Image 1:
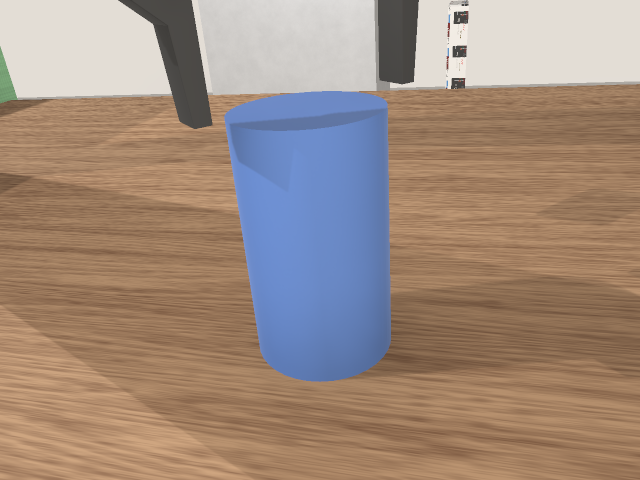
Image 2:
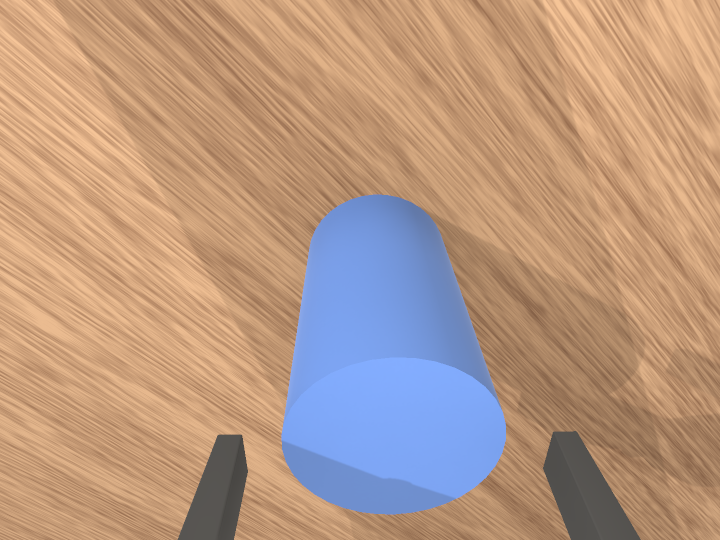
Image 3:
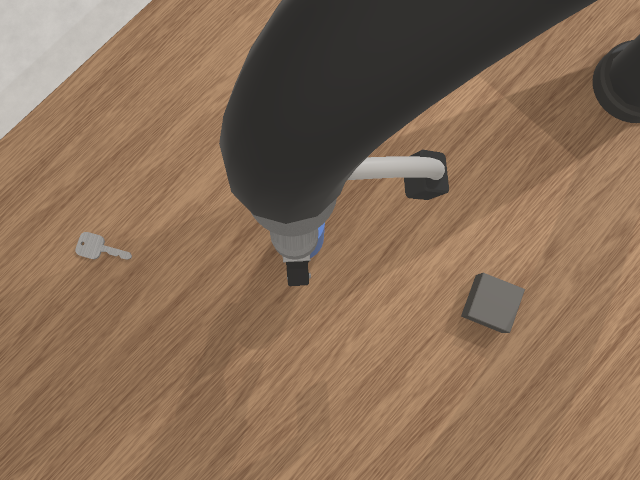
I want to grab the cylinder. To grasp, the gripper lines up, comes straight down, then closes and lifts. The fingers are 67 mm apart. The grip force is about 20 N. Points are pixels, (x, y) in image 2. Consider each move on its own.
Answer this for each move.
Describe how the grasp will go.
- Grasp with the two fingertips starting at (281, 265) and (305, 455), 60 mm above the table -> It slips out as the fingers close.
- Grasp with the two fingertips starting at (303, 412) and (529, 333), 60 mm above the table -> It's held firmly, and lifts cleanly.
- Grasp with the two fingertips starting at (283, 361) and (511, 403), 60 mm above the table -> It's held firmly, and lifts cleanly.
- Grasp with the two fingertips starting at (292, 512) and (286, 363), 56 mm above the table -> A finger hits the cylinder on the way in.
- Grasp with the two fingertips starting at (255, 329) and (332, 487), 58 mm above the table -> A finger catches its edge, and pushes it aside.
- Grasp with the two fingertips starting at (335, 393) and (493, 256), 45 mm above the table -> It's held firmly, and lifts cleanly.
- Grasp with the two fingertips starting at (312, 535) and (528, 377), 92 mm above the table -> The fingers miss it, and close on air.
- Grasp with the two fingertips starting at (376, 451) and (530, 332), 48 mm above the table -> It slips out as the fingers close.
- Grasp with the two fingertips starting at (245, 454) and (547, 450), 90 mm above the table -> The fingers miss it, and close on air.
